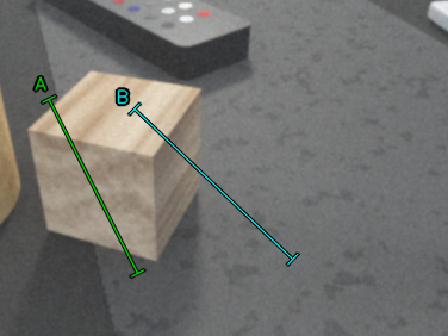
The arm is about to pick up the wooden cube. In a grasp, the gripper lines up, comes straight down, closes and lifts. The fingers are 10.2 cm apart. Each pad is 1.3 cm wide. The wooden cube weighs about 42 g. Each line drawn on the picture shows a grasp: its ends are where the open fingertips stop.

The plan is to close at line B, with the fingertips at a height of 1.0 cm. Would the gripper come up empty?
Yes
